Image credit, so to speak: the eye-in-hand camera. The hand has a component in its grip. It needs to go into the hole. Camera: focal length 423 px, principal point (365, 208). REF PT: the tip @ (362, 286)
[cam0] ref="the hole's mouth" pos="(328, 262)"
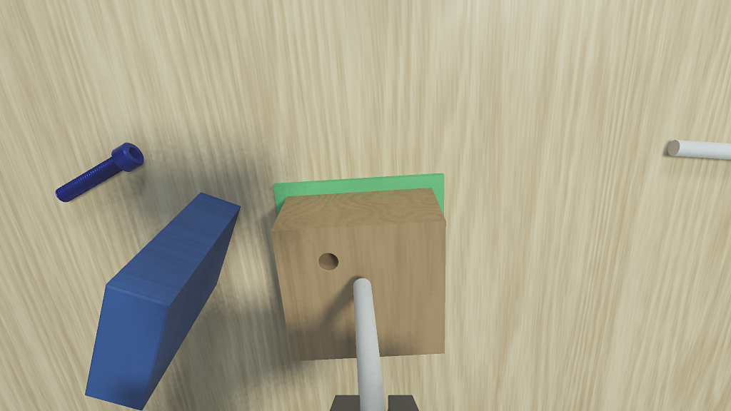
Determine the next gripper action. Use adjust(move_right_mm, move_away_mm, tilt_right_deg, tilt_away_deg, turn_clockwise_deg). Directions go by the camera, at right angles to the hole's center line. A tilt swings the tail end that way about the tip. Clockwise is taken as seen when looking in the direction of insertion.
adjust(-15.1, -6.5, -3, 0, 0)
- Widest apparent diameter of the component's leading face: 18 px
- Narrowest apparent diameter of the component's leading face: 15 px
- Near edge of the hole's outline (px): (328, 253)
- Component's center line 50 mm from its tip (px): (369, 376)
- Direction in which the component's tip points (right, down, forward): [-0.06, -0.39, 0.92]
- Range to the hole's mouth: 18.3 cm
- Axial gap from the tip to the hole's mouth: 6.3 mm
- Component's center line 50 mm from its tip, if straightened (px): (360, 375)
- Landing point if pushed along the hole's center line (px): (362, 278)
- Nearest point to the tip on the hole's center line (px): (327, 269)
